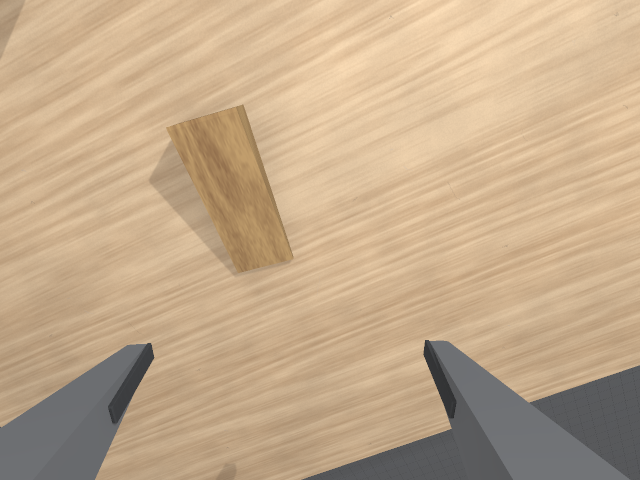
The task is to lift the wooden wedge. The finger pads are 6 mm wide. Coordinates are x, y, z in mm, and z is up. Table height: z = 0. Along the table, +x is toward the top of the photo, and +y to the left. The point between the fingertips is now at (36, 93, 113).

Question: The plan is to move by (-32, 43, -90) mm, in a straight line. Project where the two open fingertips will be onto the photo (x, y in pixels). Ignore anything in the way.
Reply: (146, 294) and (303, 292)

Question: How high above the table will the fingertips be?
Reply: 22 mm

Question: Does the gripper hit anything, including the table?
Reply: No

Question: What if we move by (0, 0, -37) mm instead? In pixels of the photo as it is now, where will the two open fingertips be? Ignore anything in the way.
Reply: (186, 294) and (400, 292)

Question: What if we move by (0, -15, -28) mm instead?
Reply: (216, 304) and (441, 302)
